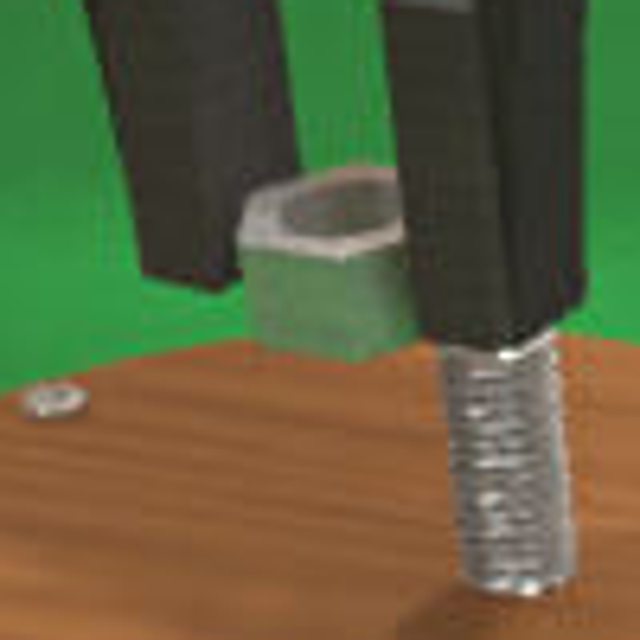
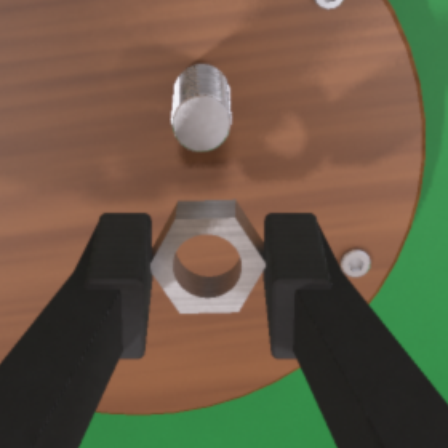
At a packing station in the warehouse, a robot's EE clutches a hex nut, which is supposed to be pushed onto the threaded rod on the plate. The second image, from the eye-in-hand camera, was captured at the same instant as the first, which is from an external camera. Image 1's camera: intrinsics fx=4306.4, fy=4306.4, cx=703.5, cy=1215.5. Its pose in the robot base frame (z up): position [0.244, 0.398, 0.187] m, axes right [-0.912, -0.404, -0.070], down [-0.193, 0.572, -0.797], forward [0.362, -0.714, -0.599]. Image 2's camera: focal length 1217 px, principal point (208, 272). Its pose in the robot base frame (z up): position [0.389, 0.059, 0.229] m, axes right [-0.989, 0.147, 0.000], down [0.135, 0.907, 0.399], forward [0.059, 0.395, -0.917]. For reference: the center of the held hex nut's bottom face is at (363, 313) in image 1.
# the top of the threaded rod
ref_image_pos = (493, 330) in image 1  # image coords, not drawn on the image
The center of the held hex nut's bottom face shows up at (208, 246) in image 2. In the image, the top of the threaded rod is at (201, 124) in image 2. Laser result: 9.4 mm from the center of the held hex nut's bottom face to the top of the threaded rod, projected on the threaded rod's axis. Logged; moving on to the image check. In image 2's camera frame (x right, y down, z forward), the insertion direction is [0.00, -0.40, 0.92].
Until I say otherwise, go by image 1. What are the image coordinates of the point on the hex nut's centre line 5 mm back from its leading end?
(354, 252)

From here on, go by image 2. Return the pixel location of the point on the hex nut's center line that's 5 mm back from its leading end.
(207, 257)

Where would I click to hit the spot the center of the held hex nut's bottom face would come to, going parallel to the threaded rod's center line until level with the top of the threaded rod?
(208, 225)

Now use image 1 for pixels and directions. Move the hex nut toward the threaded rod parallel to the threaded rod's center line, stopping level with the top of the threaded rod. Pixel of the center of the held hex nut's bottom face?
(377, 424)

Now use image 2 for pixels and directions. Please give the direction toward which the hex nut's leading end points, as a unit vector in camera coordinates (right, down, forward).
[0.03, -0.40, 0.92]

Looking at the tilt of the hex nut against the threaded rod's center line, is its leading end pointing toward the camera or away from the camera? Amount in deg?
Away, 0.1°

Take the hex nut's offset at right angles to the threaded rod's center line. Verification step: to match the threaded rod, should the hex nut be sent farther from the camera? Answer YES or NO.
NO

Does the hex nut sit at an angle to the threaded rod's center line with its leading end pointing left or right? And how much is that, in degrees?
Right, 1.7°
